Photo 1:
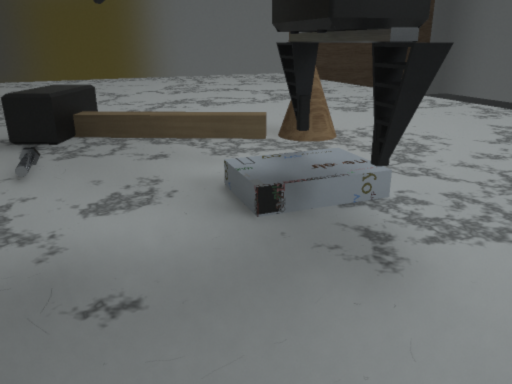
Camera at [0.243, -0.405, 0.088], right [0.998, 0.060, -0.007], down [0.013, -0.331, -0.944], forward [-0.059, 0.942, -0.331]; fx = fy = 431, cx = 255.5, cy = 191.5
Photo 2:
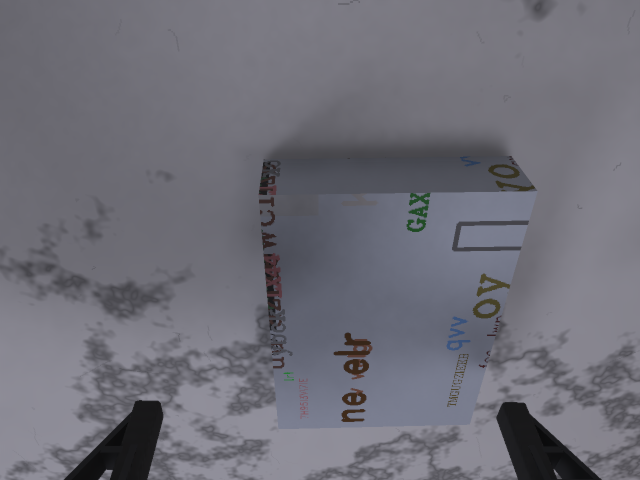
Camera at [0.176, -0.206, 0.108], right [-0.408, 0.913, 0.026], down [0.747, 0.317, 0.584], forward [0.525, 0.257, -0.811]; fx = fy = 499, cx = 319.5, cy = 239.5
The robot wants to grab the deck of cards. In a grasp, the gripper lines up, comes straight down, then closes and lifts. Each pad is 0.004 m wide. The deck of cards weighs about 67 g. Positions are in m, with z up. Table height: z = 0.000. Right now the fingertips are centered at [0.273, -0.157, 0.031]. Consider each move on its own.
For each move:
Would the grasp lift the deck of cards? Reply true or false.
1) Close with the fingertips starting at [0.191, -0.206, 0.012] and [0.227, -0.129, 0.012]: false
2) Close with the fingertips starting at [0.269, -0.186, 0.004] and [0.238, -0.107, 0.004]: true
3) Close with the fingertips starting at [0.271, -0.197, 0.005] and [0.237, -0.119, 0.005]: true
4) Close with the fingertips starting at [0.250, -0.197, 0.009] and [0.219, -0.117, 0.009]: true
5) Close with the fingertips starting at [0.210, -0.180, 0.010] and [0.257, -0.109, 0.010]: false
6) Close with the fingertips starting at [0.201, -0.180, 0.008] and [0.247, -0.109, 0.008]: false
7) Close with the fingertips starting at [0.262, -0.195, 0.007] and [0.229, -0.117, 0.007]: true
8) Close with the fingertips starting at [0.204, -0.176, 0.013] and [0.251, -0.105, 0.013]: false
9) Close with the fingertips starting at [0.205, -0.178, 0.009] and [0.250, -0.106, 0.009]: false
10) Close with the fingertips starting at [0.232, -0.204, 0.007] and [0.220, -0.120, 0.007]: true
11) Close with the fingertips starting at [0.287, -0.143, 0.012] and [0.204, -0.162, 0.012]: false
